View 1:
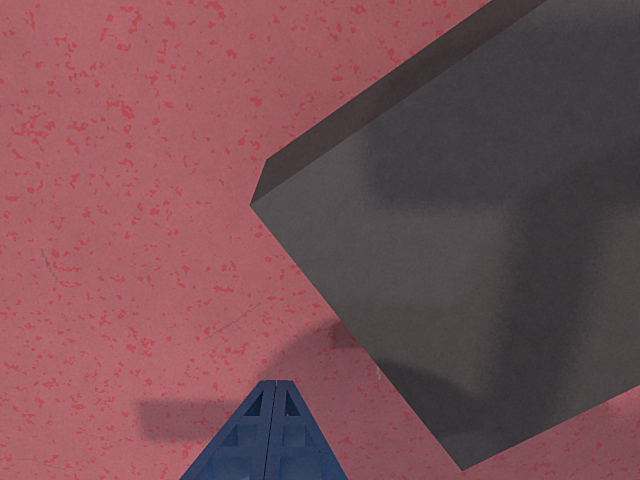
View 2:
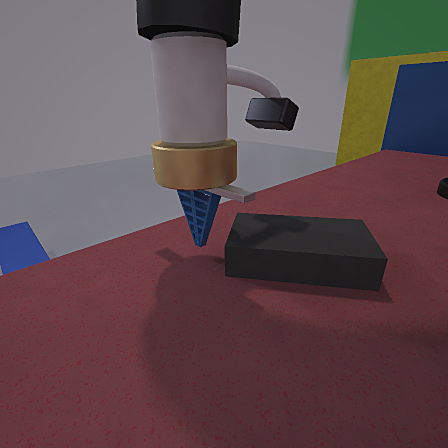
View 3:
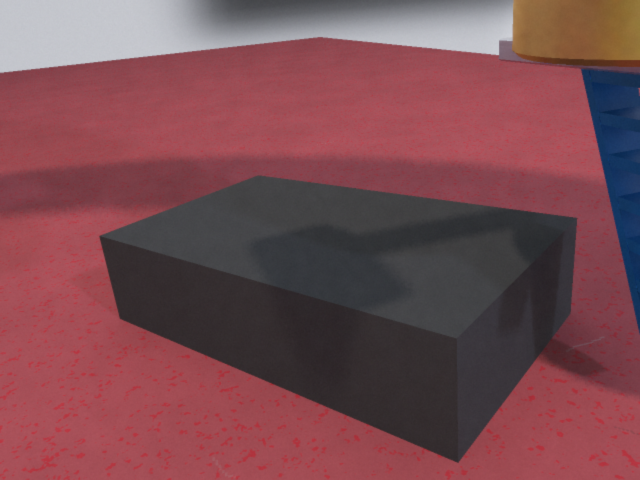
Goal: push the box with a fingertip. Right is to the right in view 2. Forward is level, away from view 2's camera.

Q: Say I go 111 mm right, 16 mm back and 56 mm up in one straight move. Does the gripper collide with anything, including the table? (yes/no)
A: yes
